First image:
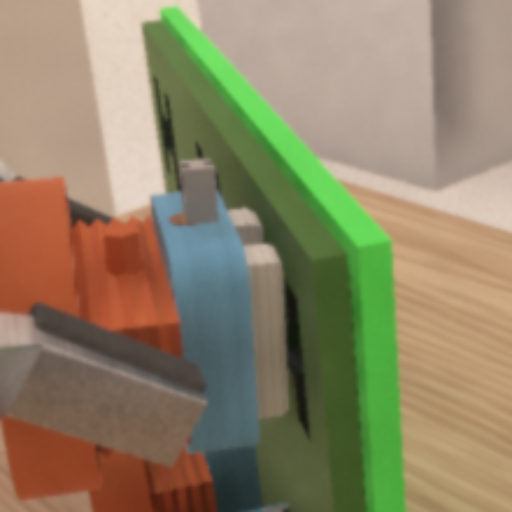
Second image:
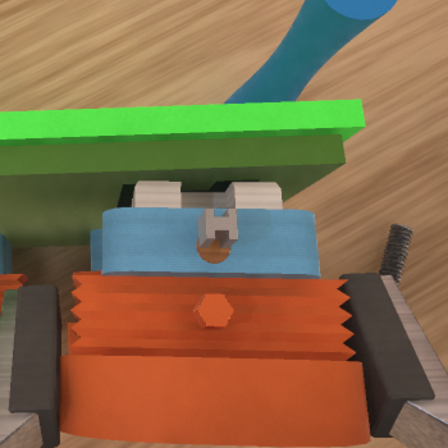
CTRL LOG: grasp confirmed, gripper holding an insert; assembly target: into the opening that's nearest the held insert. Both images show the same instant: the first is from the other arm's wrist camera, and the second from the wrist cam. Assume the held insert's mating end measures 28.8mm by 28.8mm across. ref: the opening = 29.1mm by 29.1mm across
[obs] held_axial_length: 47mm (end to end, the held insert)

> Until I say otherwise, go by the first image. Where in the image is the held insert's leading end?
[271, 308]

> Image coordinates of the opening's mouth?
[284, 338]

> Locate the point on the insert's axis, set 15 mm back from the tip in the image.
[188, 317]

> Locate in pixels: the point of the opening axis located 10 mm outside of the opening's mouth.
[231, 348]

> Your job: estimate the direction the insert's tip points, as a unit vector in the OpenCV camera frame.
[0.97, -0.12, 0.20]

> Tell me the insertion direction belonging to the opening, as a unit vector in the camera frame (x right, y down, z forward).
[0.96, -0.19, 0.22]

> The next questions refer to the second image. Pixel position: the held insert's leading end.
[197, 198]

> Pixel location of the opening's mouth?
[181, 195]

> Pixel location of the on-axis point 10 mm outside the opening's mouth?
[185, 238]

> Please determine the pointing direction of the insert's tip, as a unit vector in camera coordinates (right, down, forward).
[0.02, -0.95, 0.32]

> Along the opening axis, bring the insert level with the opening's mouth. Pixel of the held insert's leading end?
[196, 188]

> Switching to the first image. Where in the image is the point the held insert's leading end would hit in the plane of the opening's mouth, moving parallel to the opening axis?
[283, 305]

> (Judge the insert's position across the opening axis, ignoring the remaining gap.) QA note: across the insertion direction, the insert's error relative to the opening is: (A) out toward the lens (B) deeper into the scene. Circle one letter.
A

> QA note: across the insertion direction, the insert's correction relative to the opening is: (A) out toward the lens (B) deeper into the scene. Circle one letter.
B

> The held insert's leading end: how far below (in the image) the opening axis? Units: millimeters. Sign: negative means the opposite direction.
-5.9

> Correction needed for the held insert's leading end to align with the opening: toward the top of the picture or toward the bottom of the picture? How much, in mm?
5.9 mm down

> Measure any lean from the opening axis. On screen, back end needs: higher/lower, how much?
Lower, 4°

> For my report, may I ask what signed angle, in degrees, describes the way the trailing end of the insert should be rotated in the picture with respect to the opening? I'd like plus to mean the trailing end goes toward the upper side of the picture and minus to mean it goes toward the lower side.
-4°
